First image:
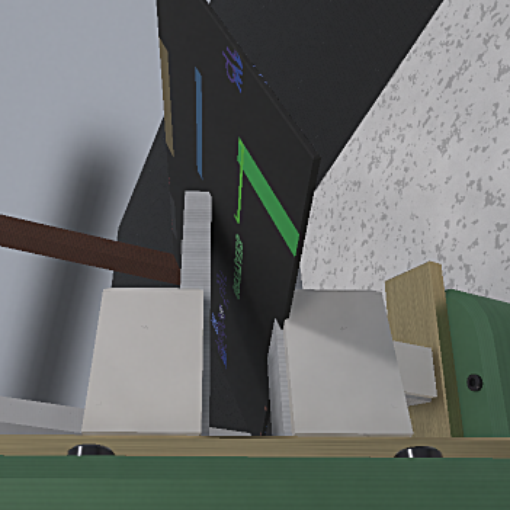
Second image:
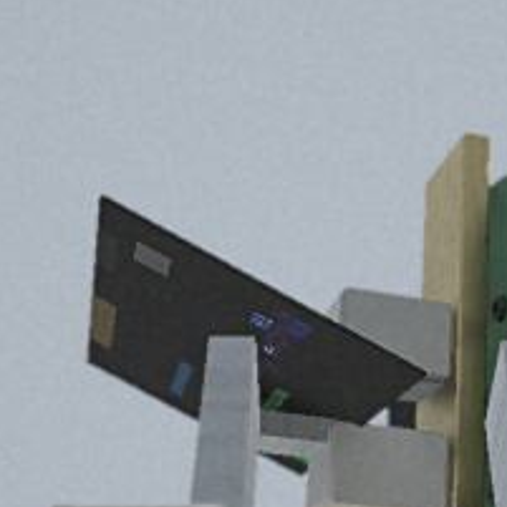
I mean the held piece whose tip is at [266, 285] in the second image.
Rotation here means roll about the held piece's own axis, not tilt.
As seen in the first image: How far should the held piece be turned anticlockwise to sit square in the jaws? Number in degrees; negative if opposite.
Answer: -22

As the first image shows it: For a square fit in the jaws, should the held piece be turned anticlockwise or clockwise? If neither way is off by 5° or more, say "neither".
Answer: Clockwise

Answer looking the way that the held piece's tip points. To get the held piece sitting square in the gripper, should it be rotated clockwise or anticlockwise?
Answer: Clockwise
